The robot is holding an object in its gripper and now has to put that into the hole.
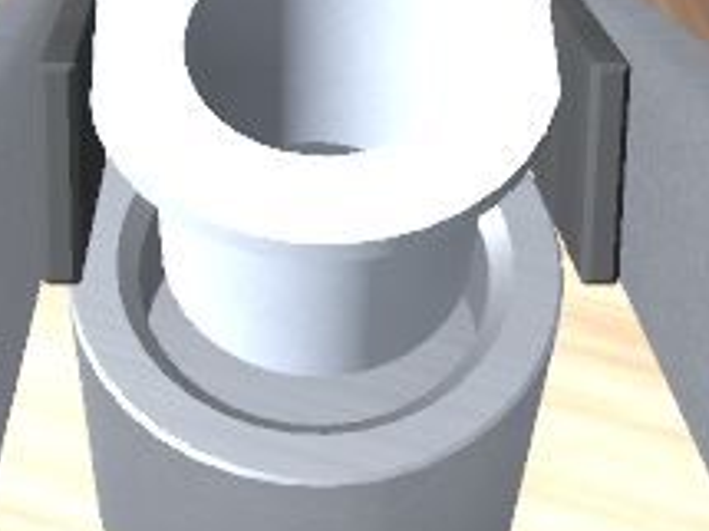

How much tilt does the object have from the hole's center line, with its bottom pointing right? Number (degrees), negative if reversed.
0.5
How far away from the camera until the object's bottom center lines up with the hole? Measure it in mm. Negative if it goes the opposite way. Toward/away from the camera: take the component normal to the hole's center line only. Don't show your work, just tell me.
1.7
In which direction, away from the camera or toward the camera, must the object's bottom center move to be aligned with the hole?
Away
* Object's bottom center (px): [317, 240]
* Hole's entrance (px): [314, 256]
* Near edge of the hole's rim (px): [307, 414]
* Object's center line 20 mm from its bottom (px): [321, 68]
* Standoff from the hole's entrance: 4.8 mm
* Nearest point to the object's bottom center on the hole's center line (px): [316, 220]
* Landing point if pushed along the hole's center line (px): [315, 276]
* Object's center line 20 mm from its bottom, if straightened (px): [324, 69]
